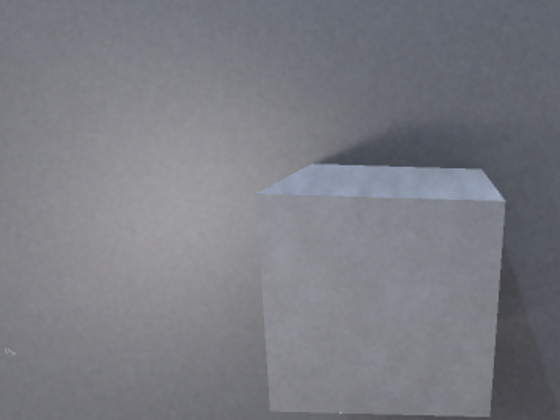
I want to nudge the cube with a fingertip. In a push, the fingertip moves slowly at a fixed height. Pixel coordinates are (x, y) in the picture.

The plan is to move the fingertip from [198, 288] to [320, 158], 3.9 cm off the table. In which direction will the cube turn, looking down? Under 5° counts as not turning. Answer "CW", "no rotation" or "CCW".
CW
